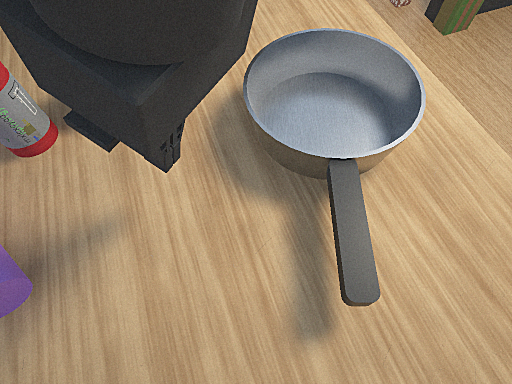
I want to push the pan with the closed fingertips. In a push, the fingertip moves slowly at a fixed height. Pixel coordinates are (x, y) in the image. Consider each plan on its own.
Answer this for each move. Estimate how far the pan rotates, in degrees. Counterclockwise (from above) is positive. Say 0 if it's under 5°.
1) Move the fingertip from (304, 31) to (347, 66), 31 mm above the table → -24
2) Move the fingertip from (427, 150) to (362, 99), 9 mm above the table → 28
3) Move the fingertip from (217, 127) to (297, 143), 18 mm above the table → 26
